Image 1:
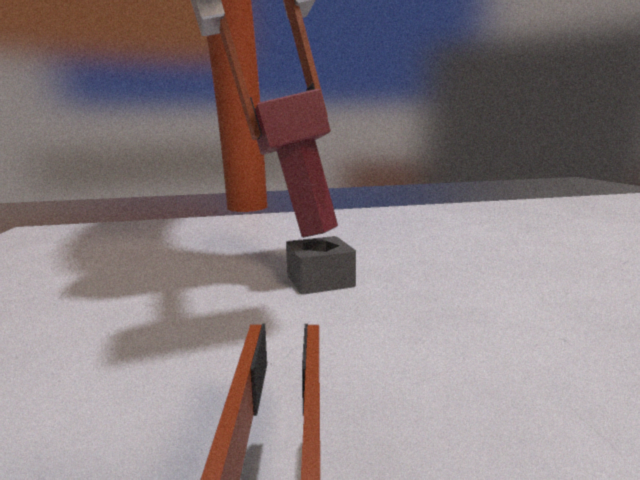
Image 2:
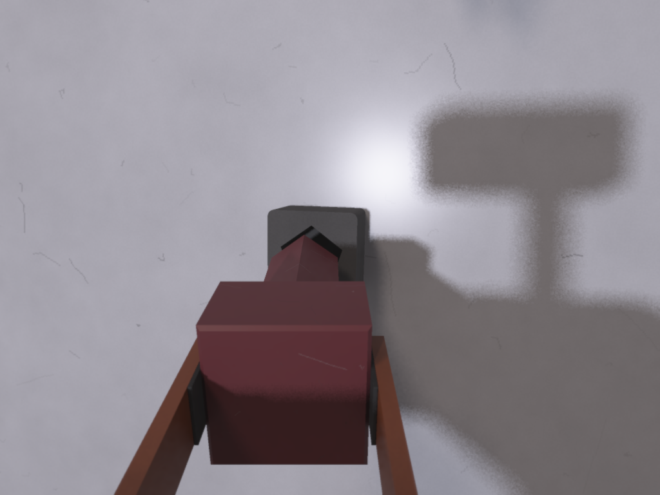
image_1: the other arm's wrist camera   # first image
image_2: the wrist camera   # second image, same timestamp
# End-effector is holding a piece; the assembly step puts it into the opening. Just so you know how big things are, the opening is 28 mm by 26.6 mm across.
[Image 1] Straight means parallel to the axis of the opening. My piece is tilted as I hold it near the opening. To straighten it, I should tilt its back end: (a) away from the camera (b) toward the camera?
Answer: b
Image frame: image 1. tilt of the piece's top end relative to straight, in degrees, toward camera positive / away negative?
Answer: -5.4°
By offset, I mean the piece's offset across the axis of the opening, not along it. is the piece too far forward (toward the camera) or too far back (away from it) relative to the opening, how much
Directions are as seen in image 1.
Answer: too far back, 1.6 mm
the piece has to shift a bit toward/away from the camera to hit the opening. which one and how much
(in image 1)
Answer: toward, 1.6 mm
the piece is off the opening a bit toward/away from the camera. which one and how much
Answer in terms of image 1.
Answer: away, 1.6 mm
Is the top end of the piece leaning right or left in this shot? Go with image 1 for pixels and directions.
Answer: Left.
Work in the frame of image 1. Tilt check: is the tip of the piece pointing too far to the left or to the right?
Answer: right
